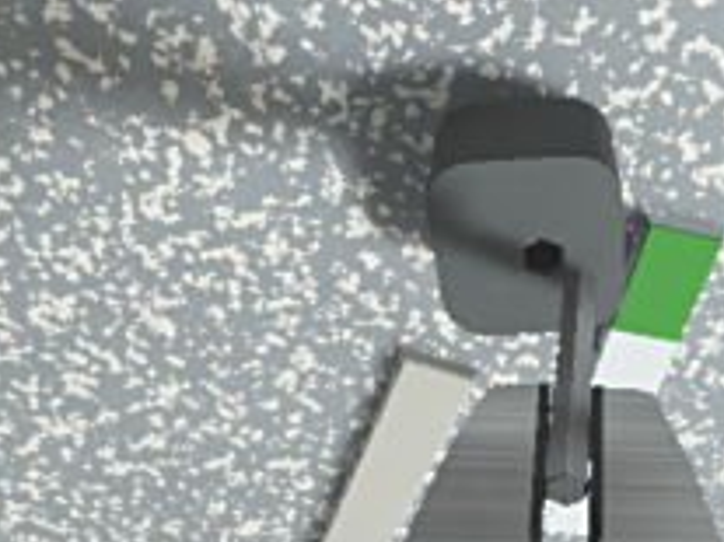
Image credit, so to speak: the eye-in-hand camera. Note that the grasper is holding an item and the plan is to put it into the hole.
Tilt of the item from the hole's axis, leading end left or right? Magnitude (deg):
Right, 5°
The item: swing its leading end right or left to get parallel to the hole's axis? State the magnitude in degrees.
Left, 5°
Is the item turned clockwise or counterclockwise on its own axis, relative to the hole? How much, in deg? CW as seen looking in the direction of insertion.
Clockwise, 5°
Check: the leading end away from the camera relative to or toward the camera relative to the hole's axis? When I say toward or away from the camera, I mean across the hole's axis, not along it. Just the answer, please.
Away
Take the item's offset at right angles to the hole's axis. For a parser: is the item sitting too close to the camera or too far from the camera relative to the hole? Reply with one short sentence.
It is too far from the camera.
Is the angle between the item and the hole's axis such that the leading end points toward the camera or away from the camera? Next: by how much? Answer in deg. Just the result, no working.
Away, 5°
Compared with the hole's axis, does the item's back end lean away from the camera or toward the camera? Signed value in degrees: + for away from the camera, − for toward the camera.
-5
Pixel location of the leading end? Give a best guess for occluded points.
(580, 282)
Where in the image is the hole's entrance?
(542, 257)
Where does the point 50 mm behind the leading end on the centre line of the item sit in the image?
(566, 472)
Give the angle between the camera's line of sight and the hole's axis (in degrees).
34°
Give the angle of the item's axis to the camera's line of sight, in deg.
30°
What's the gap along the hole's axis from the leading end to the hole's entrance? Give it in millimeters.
0.5 mm
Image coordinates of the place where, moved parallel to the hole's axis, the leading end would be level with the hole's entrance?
(580, 280)
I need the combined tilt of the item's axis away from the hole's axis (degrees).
7°
